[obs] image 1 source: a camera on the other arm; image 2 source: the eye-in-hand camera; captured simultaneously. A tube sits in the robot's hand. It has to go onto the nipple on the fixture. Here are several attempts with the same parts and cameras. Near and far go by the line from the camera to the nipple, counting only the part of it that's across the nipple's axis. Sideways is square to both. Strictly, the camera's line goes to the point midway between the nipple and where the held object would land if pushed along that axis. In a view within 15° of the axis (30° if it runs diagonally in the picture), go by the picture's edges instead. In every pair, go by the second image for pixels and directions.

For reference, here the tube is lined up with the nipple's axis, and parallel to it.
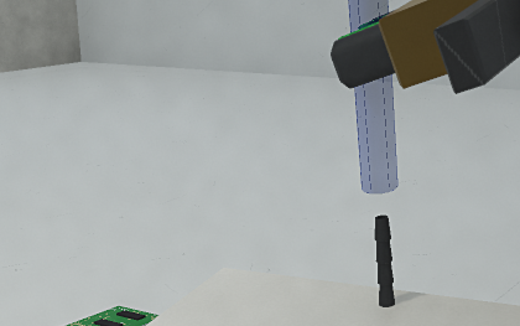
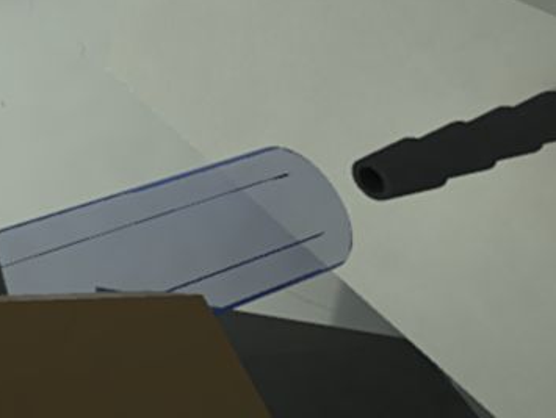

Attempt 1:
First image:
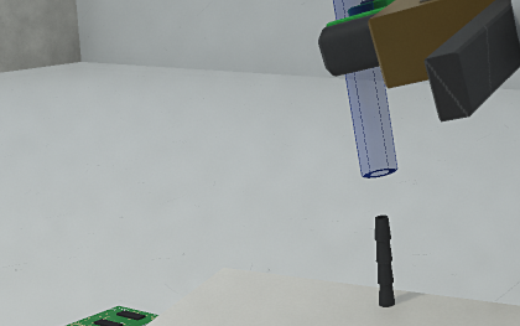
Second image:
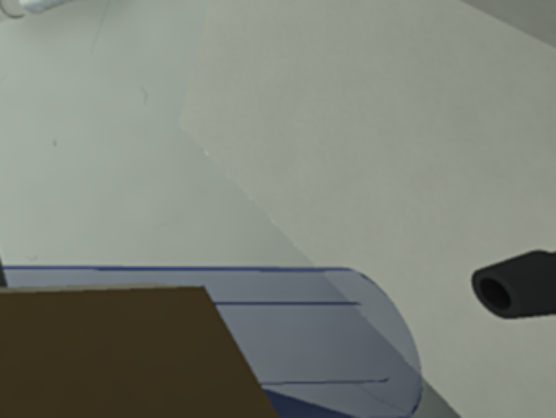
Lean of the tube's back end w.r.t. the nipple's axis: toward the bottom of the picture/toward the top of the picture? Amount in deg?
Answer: Up, 8°

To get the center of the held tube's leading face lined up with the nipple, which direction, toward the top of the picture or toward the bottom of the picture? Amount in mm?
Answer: Up, 1.0 mm

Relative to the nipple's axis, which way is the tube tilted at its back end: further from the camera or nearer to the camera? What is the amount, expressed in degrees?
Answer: Further, 1°
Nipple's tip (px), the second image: (495, 293)

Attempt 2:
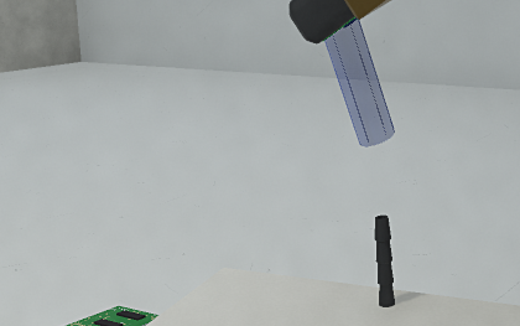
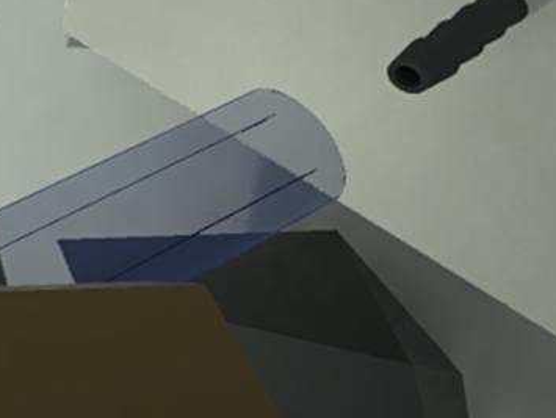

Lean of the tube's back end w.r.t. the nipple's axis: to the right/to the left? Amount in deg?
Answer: Left, 11°

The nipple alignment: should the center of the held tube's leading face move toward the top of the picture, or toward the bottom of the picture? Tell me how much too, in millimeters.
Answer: Down, 1.3 mm

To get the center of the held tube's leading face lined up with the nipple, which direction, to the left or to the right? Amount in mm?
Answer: Right, 0.4 mm

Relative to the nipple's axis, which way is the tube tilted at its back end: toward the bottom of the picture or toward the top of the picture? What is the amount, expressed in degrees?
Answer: Down, 8°
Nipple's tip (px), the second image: (407, 76)
